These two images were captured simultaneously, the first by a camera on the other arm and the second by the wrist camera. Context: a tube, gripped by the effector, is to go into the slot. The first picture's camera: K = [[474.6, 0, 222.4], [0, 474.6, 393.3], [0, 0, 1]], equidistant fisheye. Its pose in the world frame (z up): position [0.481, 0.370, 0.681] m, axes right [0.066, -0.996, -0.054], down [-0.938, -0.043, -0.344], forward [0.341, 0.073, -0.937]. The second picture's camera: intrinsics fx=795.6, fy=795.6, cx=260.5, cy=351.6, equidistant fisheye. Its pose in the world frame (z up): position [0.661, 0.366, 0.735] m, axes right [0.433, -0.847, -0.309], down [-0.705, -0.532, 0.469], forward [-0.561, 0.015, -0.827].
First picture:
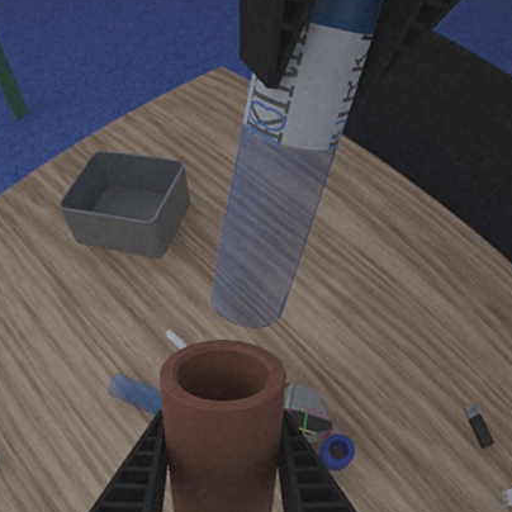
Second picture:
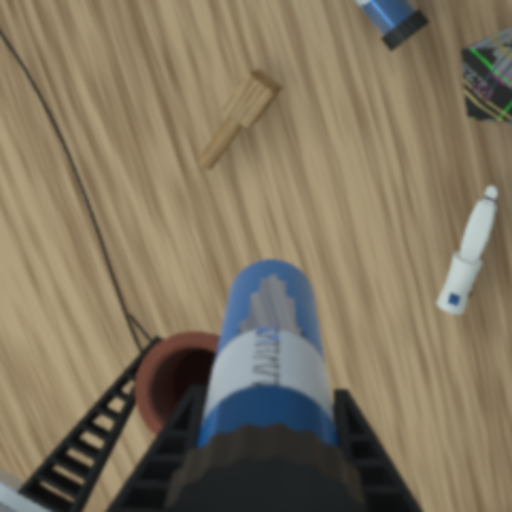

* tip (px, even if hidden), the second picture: (271, 300)
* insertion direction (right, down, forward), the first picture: [0.00, 0.81, 0.59]
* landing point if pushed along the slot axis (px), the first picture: (246, 315)
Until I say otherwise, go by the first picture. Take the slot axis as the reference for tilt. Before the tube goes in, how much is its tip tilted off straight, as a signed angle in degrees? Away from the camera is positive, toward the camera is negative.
+18°
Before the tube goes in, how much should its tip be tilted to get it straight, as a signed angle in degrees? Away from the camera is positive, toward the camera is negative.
-18°
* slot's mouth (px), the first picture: (222, 370)
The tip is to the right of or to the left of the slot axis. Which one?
right
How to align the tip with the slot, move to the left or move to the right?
left
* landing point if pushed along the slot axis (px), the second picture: (271, 301)
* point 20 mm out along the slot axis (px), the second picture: (186, 395)
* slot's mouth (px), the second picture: (194, 391)
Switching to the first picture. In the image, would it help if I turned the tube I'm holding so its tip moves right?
Yes
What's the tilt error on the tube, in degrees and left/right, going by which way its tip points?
9° left
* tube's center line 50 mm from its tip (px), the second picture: (269, 369)
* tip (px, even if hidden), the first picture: (246, 303)
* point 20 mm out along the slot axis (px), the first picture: (222, 298)
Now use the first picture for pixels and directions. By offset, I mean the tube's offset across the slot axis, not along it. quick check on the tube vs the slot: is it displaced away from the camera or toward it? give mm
away from the camera, 31.0 mm
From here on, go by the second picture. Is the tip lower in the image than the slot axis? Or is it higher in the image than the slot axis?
higher
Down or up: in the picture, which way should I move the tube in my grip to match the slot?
down
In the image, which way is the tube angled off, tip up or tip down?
Tip up
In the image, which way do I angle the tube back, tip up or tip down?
Tip down
